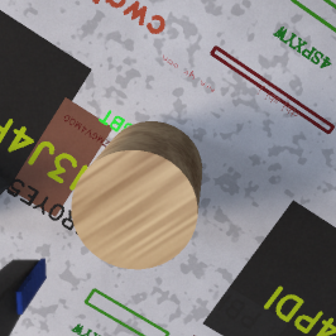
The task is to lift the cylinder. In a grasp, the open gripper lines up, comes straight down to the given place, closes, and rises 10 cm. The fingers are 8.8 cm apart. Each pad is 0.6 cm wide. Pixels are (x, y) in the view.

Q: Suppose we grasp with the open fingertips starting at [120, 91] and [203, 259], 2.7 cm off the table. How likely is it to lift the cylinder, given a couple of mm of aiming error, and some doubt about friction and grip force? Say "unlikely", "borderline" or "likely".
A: likely
